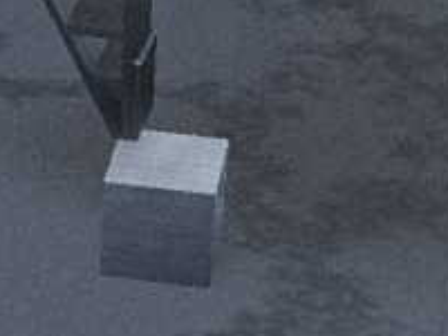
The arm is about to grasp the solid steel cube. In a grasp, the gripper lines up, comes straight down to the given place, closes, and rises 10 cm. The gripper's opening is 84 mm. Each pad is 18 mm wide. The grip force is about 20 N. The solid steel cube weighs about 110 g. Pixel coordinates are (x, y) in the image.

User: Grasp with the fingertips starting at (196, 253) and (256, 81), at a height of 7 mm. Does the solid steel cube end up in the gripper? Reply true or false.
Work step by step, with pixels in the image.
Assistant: Way in: a finger hits the solid steel cube at (216, 190).
Answer: false
